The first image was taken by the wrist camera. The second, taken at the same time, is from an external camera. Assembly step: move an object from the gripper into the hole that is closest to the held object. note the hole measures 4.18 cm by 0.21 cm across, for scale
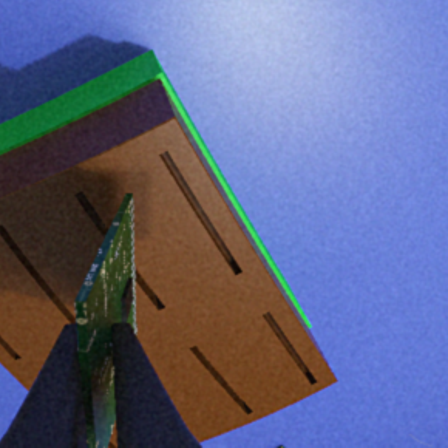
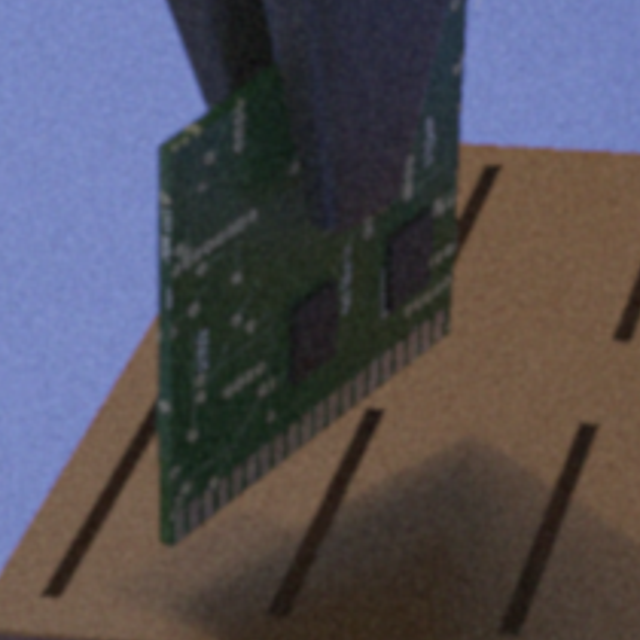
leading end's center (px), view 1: (131, 272)
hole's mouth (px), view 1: (122, 256)
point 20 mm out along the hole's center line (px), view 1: (126, 308)
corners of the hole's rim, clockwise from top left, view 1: (74, 194), (82, 191), (166, 307), (158, 310)
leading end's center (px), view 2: (308, 435)
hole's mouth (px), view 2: (328, 507)
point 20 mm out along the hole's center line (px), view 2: (319, 319)
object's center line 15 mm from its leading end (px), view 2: (311, 313)
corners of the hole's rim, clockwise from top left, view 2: (366, 407), (387, 408), (287, 617), (264, 615)
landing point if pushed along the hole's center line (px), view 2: (311, 504)
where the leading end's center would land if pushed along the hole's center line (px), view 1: (129, 254)

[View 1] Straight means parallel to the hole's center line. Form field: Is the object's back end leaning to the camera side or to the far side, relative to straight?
The back end leans 8° to the camera side.

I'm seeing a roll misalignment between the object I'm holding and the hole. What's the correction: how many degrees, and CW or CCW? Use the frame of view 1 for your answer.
27° CCW

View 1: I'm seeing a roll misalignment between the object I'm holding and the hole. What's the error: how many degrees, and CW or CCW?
27° CW

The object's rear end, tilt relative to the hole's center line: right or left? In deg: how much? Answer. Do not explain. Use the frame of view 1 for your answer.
11° left

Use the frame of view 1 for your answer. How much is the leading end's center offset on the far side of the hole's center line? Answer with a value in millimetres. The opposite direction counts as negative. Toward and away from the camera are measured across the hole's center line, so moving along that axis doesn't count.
-0.3

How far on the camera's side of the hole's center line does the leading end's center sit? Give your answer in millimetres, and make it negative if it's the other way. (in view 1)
0.3

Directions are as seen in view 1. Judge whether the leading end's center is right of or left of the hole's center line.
right

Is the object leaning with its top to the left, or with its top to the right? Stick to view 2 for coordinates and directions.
Top to the right

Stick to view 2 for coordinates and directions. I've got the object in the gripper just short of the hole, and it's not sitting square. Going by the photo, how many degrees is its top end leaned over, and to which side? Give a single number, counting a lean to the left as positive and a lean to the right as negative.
-3°
